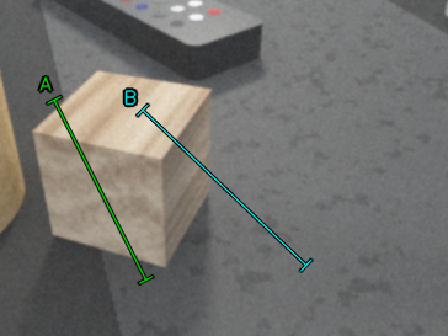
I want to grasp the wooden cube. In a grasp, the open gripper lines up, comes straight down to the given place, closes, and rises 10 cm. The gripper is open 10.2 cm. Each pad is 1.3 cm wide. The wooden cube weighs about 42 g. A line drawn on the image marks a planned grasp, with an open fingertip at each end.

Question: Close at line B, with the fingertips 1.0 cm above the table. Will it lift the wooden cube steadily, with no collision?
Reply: No.
